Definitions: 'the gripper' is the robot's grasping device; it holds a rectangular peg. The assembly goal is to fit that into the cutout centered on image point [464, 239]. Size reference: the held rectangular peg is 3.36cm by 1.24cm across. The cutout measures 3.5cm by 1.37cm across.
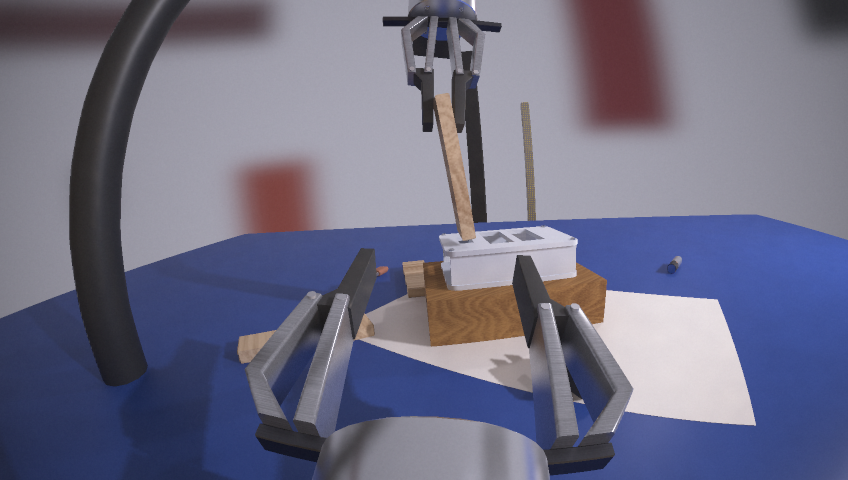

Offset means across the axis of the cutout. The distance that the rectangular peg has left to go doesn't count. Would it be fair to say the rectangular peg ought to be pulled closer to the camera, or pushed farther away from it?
pushed

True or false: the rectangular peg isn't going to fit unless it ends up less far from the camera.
False

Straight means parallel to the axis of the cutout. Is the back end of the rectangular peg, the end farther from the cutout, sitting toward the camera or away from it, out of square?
Toward the camera
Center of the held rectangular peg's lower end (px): [466, 235]
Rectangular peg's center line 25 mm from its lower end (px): [461, 209]
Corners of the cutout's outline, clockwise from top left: [455, 237], [468, 235], [474, 242], [460, 243]
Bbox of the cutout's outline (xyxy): [455, 235, 474, 243]
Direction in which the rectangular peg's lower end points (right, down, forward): [0.20, 0.94, 0.29]
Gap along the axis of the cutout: 7.4 mm
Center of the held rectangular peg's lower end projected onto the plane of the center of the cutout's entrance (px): [466, 242]
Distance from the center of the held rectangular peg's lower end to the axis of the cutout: 15.6 mm
